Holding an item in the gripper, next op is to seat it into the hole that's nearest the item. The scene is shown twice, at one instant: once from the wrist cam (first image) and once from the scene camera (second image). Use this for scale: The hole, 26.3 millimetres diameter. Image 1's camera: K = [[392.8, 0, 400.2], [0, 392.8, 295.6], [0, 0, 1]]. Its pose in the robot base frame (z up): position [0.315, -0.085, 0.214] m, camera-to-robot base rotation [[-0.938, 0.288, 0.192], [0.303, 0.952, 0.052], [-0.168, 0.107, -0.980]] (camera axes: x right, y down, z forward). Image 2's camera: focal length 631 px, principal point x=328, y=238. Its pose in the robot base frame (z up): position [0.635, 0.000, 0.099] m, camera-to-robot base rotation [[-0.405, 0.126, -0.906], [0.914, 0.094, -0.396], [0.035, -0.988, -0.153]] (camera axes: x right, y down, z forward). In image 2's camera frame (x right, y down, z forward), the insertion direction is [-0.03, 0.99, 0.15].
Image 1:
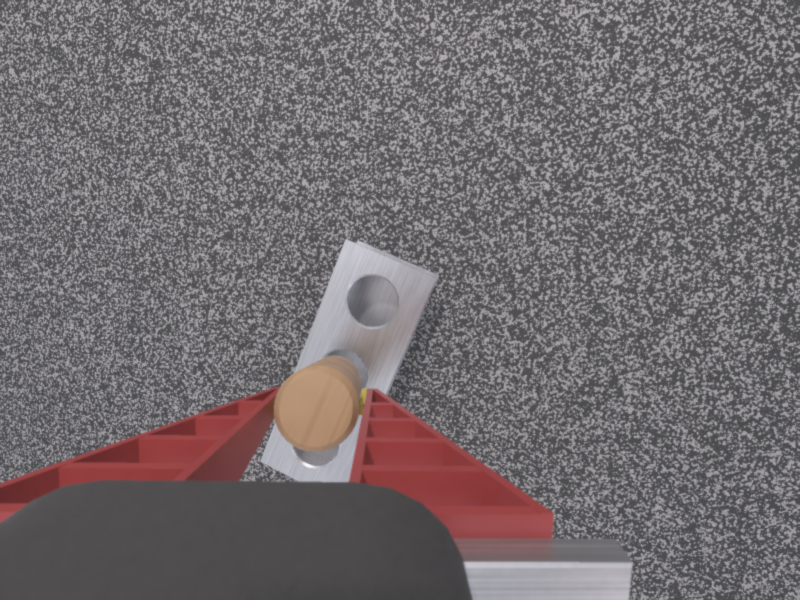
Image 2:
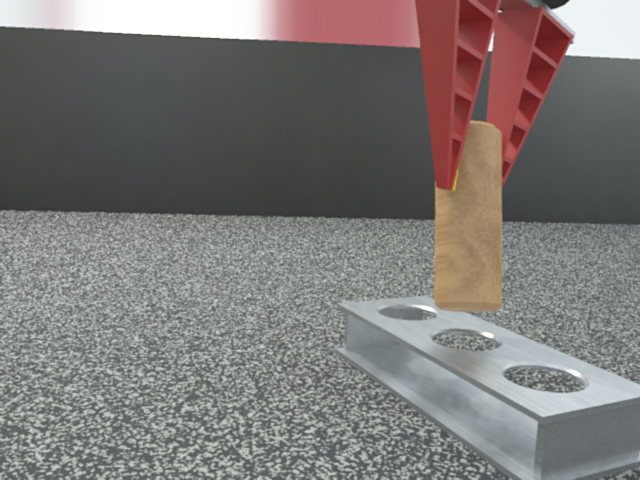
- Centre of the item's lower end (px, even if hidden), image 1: x=334, y=382
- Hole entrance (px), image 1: x=341, y=375
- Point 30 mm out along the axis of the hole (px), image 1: x=320, y=395
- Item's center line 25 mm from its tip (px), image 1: x=329, y=388
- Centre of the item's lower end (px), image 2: x=467, y=310
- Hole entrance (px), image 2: x=465, y=339
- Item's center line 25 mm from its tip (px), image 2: x=467, y=246
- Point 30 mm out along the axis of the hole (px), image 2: x=471, y=264
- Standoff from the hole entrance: 11.8 mm
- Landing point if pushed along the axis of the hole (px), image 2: x=465, y=339
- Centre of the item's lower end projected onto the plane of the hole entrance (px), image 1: x=341, y=374
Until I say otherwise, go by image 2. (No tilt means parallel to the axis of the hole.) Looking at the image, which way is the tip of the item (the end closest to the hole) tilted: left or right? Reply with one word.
right
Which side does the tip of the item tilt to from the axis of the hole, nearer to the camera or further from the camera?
Nearer
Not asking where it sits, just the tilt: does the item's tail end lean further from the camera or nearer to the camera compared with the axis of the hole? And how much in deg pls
19.0° further
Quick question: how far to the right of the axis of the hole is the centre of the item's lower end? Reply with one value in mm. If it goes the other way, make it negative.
0.0
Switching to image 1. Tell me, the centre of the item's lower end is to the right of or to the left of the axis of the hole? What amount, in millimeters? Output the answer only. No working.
0.0 mm
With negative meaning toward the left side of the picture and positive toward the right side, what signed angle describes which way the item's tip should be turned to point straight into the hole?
+14.8°
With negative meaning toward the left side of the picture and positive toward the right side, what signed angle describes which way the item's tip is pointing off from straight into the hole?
-14.8°
